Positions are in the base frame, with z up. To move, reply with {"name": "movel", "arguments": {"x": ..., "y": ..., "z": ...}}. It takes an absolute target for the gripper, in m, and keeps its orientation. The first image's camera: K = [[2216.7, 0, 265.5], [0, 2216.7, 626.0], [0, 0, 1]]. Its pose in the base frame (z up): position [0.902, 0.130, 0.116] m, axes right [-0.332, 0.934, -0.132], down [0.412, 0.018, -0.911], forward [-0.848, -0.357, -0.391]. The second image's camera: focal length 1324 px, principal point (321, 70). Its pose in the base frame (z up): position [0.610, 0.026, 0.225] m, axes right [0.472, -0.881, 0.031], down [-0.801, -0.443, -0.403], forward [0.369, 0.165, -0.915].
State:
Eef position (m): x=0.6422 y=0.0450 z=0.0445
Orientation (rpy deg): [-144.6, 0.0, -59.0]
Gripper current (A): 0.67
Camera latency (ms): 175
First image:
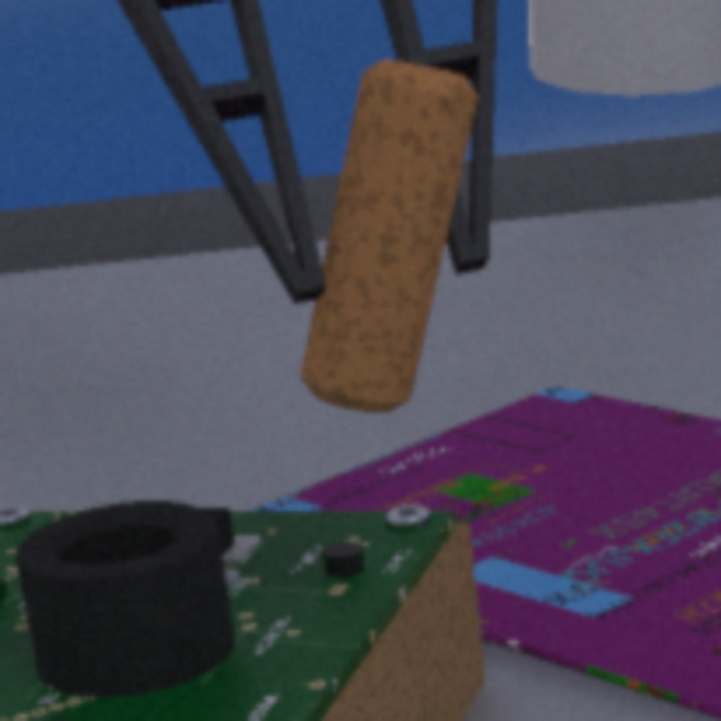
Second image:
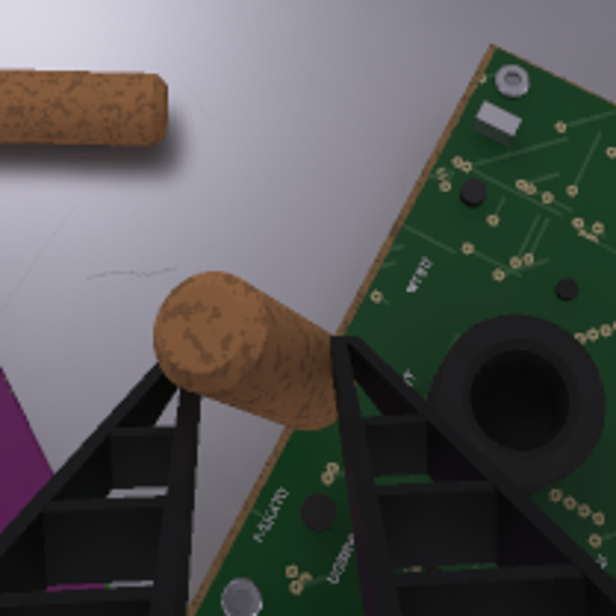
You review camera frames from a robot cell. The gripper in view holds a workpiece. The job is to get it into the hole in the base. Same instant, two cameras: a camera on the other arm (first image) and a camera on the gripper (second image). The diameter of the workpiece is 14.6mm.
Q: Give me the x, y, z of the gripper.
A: x=0.6422 y=0.0450 z=0.0445
